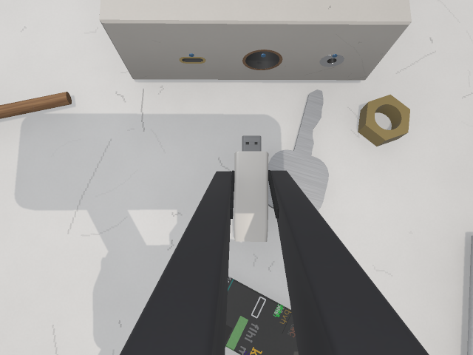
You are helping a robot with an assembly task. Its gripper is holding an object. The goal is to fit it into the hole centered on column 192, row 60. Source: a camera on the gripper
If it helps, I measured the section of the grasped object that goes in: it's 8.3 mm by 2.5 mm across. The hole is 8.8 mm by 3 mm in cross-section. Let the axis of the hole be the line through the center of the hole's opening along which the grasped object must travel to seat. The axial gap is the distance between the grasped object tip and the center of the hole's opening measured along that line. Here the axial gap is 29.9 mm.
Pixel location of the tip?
(251, 136)
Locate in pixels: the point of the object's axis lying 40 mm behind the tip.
(250, 229)
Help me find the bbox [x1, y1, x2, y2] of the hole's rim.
[182, 58, 203, 62]
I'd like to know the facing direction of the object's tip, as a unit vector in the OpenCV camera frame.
[0.01, -1.00, 0.07]
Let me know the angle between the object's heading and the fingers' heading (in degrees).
65°
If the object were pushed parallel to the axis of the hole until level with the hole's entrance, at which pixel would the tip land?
(250, 71)
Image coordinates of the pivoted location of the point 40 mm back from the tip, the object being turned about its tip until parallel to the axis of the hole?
(253, 230)
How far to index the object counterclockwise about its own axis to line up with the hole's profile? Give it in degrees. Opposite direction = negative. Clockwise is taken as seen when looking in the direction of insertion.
-2
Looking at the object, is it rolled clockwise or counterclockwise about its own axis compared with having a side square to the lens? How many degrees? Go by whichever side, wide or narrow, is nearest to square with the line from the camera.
Clockwise, 1°
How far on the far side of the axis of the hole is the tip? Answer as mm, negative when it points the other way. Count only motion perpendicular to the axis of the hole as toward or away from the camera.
9.2
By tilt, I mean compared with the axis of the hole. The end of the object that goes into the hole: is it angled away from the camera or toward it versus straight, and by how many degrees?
Toward the camera, 8°
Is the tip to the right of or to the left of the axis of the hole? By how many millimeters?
Right, 25.1 mm
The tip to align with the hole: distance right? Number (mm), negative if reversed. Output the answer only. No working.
-25.1
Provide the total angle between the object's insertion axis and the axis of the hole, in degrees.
8°
